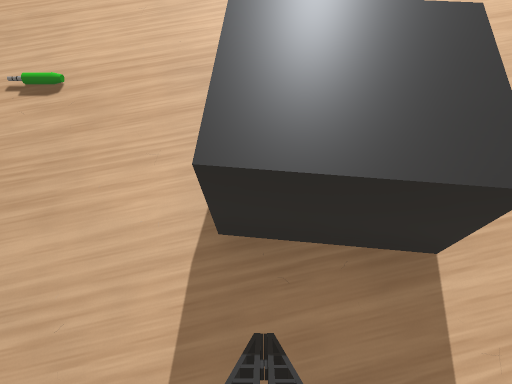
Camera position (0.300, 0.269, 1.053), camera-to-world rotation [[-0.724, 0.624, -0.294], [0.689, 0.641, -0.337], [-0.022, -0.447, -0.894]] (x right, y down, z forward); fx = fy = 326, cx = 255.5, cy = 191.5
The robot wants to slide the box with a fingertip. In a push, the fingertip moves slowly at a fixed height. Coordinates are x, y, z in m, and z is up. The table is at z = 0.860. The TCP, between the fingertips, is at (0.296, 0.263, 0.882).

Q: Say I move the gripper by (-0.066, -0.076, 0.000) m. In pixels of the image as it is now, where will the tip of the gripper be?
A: (255, 160)

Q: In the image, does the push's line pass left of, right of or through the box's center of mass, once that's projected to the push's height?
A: Left of it

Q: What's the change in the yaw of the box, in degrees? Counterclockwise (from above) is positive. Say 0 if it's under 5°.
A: -22

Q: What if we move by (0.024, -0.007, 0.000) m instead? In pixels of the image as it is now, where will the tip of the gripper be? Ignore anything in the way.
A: (215, 365)

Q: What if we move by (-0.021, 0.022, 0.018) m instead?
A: (335, 339)

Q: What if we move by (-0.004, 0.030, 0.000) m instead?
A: (316, 382)
